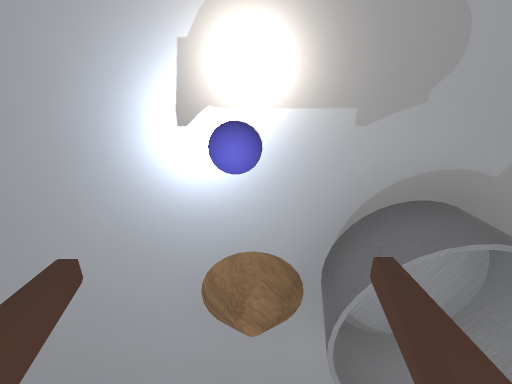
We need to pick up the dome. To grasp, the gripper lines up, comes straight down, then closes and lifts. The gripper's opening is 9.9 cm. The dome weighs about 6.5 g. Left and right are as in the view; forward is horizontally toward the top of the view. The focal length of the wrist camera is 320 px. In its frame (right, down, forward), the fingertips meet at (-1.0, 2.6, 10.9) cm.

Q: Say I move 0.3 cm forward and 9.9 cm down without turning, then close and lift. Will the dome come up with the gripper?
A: No.

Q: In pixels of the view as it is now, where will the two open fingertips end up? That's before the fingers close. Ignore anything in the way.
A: (157, 161) and (318, 160)

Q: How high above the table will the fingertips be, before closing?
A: 1.2 cm
